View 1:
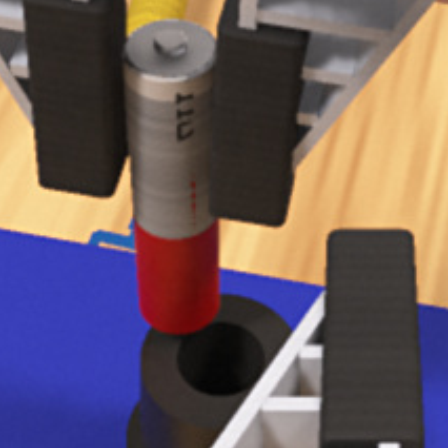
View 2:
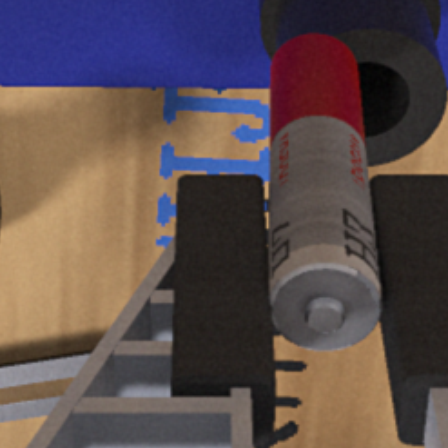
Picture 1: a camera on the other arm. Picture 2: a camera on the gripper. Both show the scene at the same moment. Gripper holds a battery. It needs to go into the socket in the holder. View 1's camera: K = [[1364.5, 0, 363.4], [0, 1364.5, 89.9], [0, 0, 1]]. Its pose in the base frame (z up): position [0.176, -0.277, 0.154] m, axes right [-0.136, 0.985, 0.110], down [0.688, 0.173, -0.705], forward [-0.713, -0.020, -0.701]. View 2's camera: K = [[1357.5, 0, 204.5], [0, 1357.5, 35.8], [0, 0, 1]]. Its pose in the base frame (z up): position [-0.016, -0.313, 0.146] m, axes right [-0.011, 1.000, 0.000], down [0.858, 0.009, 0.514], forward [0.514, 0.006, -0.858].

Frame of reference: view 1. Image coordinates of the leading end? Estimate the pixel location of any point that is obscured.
[179, 303]
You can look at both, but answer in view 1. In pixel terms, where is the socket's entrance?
[221, 358]
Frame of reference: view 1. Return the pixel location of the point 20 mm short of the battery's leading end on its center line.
[175, 198]
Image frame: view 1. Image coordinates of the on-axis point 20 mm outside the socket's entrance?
[227, 262]
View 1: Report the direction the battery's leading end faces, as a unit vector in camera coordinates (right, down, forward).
[-0.07, 0.74, 0.67]
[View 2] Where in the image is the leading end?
[313, 70]
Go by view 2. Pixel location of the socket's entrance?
[364, 100]
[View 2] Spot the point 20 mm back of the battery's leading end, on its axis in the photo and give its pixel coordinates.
[317, 163]
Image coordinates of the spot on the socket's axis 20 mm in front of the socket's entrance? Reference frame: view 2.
[382, 200]
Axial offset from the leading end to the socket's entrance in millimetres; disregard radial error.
2.2 mm
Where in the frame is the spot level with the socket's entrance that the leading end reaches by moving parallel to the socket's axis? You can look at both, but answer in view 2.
[312, 60]
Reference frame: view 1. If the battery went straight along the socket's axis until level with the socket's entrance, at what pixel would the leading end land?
[179, 313]
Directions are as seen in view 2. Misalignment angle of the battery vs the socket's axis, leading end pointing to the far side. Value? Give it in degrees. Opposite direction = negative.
3
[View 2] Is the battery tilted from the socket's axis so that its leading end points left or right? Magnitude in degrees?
2 degrees right
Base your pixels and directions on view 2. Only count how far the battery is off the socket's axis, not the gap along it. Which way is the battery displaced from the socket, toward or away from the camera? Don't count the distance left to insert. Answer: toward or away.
toward
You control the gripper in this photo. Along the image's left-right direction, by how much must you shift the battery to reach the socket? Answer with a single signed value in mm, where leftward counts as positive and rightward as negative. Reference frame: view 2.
-5.6 mm
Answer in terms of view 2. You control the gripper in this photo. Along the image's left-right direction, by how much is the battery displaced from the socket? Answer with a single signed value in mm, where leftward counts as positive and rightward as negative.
+5.6 mm
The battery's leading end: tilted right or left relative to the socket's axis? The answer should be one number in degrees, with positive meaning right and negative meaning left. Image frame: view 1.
2
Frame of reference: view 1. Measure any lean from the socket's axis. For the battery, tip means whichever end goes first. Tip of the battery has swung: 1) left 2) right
2
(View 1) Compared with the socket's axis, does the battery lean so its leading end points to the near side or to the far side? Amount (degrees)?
3 degrees to the near side
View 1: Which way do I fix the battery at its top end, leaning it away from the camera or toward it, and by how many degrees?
Toward the camera, 3°
